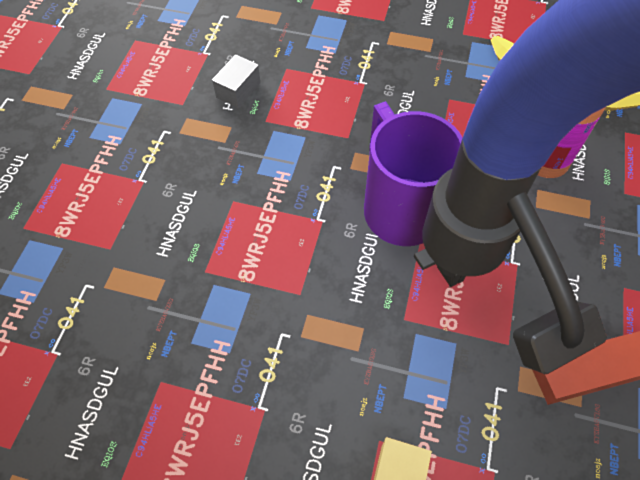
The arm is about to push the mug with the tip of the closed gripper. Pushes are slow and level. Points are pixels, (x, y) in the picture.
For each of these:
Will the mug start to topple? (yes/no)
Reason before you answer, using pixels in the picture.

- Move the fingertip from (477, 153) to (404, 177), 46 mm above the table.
Center of mass: (406, 180)
The push is 46 mm up, and the edge of the base is 38 mm past the center of mass.
Tipping takes table friction over about 0.8, and most tables have less.
Answer: no
